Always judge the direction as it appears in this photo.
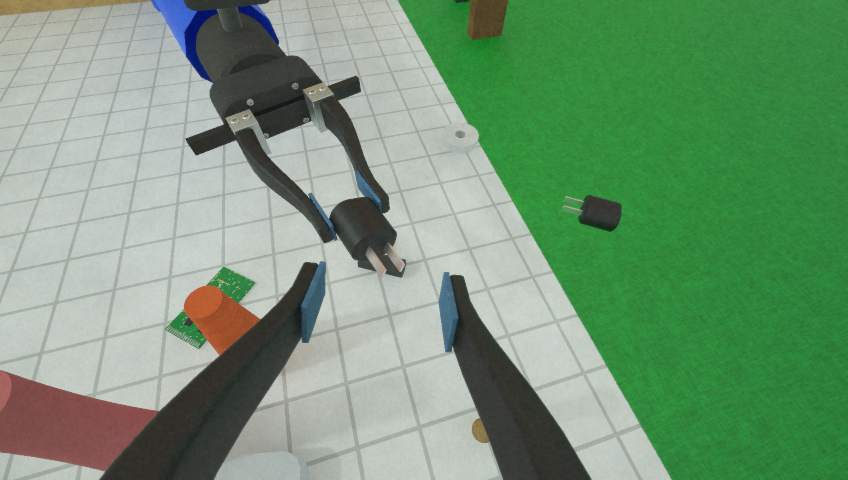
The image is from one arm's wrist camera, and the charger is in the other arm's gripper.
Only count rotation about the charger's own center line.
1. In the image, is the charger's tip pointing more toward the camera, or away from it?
toward

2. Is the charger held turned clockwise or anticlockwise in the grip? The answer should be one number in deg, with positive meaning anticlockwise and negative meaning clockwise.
-24
